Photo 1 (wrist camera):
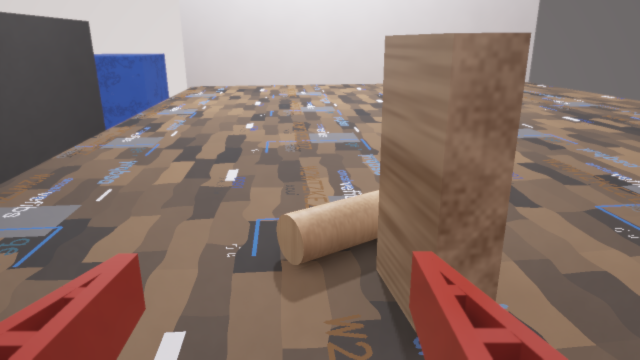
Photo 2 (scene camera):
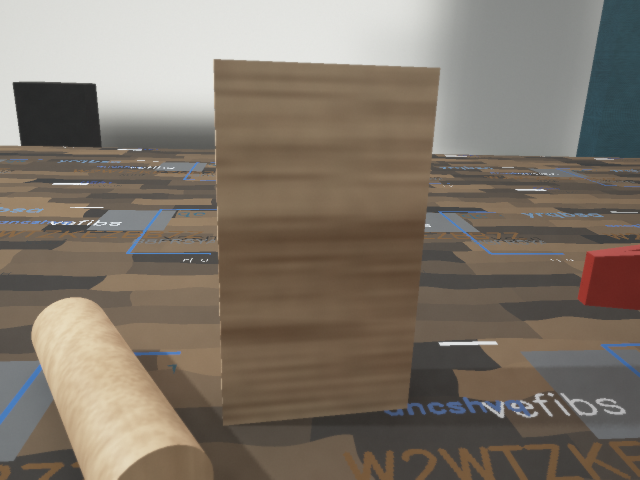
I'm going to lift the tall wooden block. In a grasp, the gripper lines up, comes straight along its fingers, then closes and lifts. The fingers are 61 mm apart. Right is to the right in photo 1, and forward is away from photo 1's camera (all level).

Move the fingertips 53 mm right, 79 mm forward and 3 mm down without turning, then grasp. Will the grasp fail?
No

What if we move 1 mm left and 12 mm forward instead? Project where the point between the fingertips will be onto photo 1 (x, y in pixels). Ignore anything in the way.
(277, 256)

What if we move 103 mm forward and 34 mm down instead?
(298, 230)

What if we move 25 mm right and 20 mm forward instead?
(377, 242)

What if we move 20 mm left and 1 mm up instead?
(188, 277)

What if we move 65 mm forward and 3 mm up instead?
(292, 181)

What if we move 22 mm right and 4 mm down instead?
(371, 295)

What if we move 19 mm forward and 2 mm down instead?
(283, 251)

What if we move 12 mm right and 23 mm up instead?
(328, 182)
